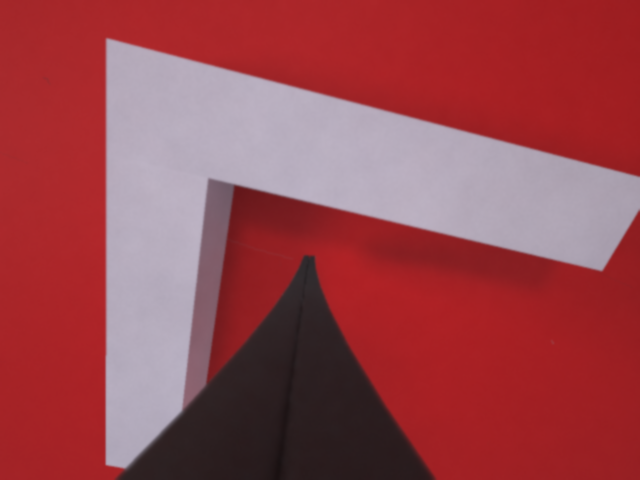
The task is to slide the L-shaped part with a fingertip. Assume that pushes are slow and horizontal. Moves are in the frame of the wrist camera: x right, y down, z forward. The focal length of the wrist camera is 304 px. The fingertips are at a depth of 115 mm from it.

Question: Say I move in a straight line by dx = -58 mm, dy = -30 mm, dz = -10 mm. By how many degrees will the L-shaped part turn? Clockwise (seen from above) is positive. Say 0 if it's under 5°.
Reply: 0

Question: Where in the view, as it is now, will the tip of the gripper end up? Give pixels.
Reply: [140, 184]

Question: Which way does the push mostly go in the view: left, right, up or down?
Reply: left

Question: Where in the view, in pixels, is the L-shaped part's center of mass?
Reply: [269, 244]

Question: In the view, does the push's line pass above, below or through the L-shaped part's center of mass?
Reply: Through it
